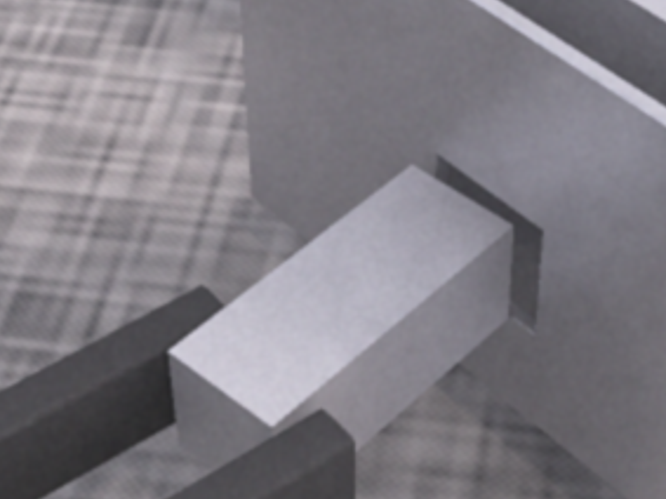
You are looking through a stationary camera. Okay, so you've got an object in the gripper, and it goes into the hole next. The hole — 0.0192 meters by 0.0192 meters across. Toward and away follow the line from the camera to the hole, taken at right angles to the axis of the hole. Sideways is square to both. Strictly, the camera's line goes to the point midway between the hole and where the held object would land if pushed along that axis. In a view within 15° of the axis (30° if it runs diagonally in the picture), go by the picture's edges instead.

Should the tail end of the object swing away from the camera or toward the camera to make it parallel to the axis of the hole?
away
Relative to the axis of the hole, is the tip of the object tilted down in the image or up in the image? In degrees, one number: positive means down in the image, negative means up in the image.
-5.0
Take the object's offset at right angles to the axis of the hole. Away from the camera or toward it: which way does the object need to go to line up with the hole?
toward
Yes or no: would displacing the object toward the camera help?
Yes
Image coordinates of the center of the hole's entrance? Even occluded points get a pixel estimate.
[486, 245]
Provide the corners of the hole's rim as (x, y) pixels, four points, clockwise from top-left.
[437, 155], [541, 230], [533, 334], [435, 258]
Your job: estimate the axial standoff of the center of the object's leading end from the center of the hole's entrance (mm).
1.1
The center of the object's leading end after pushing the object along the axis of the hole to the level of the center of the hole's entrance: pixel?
[466, 238]
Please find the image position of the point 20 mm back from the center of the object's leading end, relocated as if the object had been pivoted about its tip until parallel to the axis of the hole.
[348, 315]
